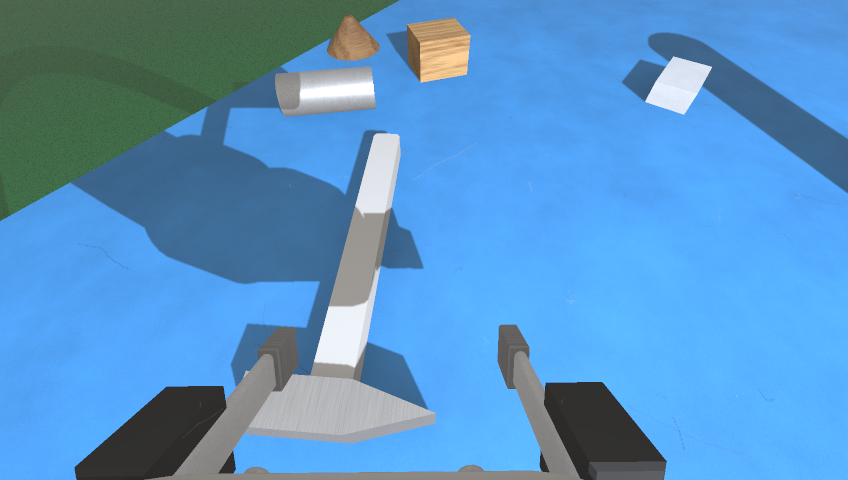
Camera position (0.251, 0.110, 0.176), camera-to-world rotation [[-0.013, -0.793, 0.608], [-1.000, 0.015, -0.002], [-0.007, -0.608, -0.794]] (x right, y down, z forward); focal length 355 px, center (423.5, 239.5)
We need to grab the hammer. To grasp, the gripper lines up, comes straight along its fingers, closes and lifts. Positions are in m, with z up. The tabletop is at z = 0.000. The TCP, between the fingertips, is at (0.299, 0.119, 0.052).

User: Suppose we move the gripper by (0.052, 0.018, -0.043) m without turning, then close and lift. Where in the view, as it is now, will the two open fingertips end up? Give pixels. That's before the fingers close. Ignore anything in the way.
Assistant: (307, 282) and (439, 280)

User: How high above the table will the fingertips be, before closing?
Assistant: 0.009 m

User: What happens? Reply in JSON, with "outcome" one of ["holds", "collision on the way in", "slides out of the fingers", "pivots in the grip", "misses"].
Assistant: {"outcome": "holds"}
